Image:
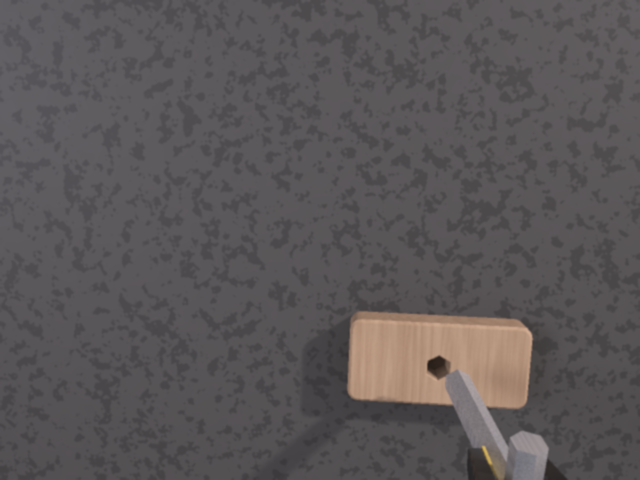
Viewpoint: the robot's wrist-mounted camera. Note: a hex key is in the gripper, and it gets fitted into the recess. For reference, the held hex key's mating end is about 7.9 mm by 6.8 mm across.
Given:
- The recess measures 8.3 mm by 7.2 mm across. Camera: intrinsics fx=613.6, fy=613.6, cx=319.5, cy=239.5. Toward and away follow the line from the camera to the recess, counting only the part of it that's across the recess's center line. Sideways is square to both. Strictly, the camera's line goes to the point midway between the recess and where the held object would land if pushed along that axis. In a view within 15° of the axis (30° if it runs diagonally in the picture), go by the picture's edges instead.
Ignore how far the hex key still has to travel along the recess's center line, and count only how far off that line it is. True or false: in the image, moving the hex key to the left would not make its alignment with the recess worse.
True

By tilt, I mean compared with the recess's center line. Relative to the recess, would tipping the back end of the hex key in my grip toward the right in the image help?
No

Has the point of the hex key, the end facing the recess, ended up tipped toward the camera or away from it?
Toward the camera
